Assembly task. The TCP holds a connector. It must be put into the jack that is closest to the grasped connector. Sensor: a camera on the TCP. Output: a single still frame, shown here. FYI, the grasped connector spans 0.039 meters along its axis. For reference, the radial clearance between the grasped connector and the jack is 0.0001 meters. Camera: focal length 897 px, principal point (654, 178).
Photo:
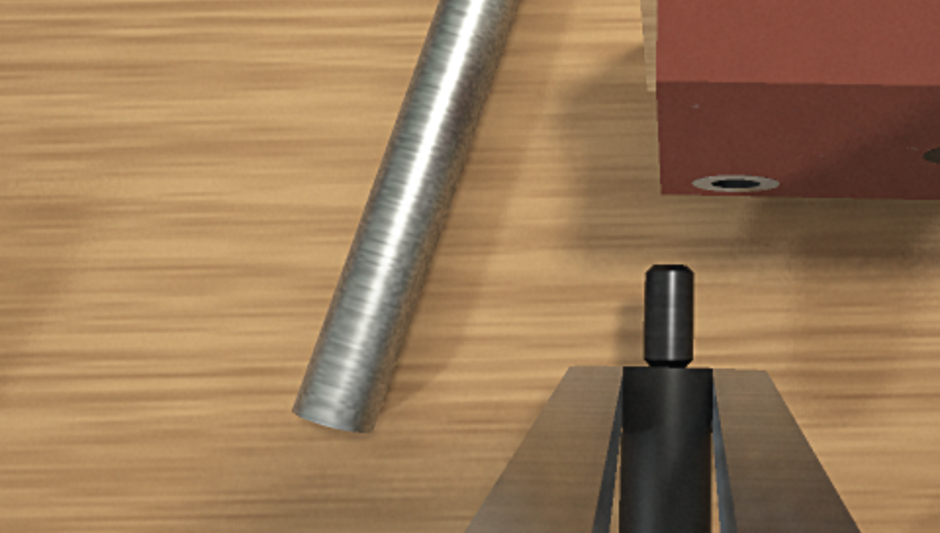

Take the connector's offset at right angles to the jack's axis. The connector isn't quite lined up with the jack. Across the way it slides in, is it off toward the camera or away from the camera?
toward
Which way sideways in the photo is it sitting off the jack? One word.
left
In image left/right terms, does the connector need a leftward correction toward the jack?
No
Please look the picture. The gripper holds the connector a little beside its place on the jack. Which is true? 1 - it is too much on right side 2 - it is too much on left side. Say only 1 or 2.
2
